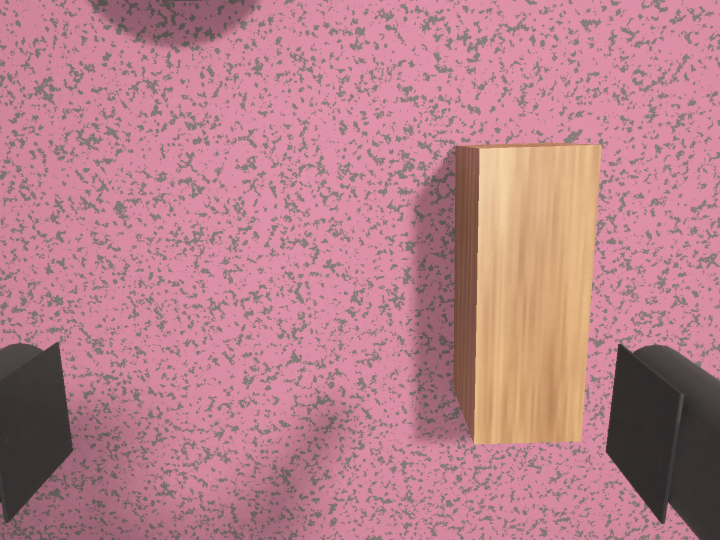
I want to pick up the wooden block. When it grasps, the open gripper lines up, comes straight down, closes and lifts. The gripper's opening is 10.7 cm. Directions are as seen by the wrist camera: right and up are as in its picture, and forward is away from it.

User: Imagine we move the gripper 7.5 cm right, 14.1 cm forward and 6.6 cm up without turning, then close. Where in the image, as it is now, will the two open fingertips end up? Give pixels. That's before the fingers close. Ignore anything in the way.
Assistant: [399, 179] and [638, 180]

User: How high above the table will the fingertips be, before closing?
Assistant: 2.5 cm

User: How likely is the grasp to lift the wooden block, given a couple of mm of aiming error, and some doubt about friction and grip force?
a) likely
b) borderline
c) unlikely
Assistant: a

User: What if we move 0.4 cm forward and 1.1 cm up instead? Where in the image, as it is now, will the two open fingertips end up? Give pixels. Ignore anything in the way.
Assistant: [77, 341] and [602, 342]

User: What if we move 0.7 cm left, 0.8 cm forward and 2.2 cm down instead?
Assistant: [51, 496] and [561, 496]

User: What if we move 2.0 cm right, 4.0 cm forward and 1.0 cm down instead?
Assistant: [220, 402] and [620, 403]

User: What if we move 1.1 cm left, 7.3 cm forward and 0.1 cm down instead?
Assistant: [148, 349] and [477, 349]
